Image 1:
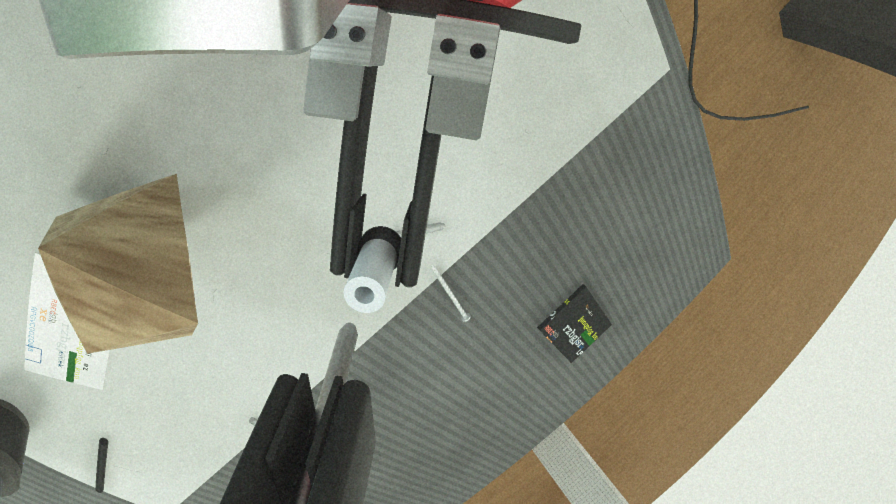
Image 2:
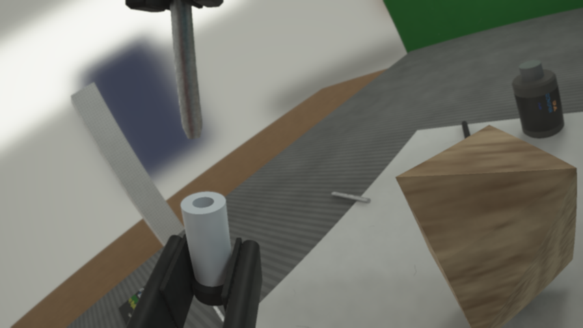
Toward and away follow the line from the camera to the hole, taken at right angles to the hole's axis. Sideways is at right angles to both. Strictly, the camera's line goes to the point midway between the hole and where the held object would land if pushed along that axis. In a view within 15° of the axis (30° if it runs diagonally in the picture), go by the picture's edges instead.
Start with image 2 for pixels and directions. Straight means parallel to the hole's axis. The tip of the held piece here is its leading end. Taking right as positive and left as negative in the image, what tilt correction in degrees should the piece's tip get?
-2°
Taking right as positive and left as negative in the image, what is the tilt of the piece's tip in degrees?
2°
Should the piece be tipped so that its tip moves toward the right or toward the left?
Its tip should move toward the left.
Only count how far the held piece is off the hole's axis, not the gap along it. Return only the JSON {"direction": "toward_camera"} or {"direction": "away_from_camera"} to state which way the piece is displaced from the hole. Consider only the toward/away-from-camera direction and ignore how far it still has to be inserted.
{"direction": "toward_camera"}
